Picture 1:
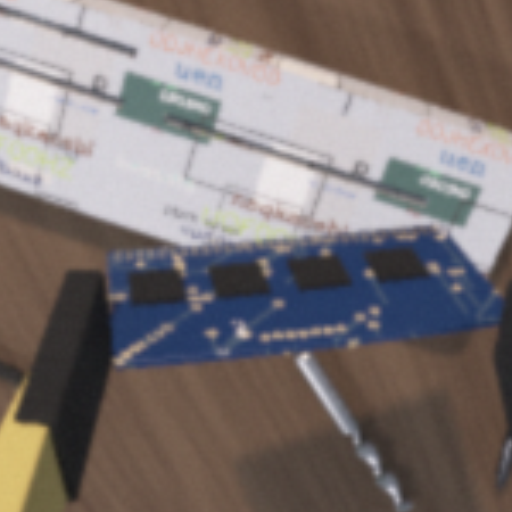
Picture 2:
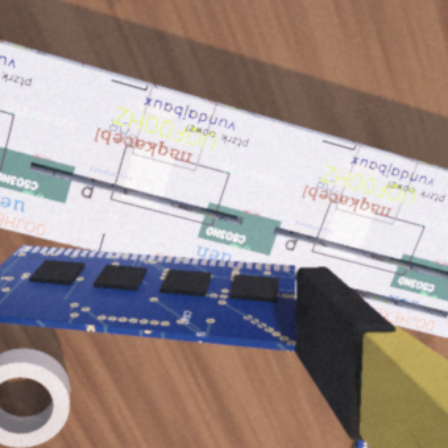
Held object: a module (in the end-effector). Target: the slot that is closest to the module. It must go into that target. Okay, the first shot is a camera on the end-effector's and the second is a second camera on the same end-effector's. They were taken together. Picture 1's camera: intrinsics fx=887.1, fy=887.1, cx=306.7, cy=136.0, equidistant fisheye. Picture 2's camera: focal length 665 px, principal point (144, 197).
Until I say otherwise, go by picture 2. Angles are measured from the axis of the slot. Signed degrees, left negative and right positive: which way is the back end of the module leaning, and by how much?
-16.4°

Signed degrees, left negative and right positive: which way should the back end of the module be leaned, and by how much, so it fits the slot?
+16.4°

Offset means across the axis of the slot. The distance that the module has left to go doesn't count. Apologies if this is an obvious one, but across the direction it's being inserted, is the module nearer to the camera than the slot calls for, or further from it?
further

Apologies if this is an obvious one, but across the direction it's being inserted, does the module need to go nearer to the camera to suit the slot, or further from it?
nearer

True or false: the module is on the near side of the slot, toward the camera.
False

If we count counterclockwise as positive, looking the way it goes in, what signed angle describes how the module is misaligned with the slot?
16.9°

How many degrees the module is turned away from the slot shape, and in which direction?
16.9° counterclockwise

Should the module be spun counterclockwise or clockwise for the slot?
Clockwise
